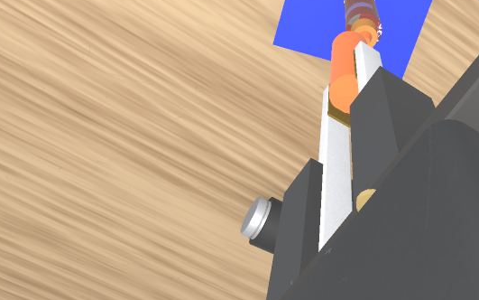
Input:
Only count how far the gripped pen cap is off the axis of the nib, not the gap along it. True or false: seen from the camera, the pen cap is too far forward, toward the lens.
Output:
False

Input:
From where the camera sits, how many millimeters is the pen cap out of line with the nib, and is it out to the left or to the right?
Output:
7.0 mm, to the left

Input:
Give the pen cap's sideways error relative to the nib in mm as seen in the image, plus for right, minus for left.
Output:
-7.0 mm

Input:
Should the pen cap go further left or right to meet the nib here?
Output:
right

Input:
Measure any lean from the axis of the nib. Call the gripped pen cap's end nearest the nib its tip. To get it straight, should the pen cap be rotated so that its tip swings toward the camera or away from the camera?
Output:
Away from the camera

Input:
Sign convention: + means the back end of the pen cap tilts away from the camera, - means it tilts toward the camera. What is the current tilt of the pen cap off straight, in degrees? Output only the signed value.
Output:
+3
